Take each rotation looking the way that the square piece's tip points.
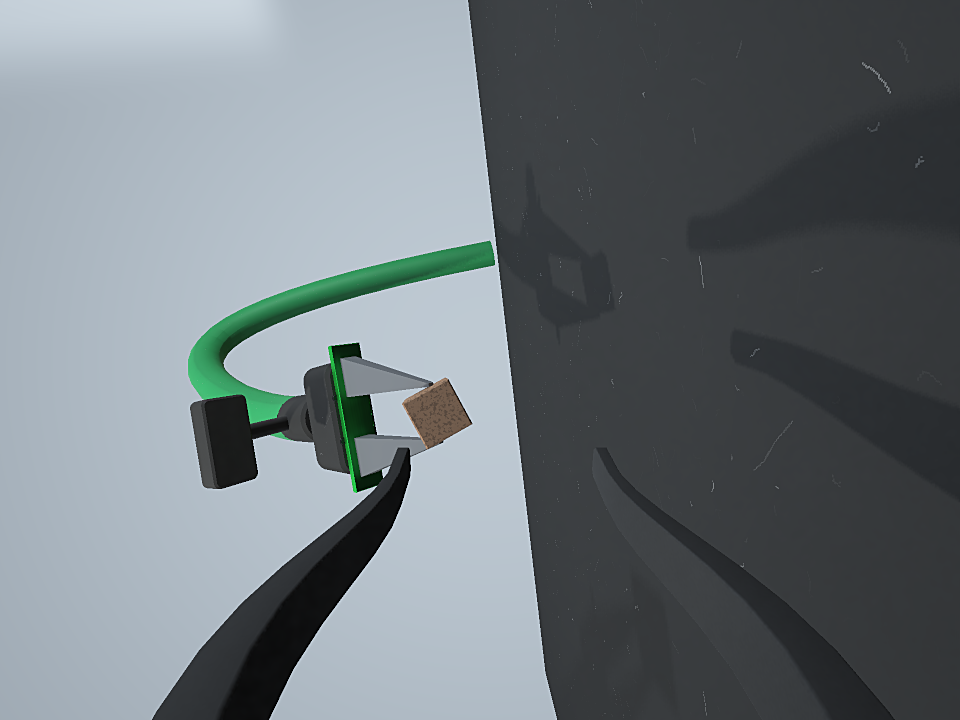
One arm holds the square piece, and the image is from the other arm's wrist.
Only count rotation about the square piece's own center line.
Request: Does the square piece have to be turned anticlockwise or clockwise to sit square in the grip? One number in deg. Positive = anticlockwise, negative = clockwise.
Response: 18
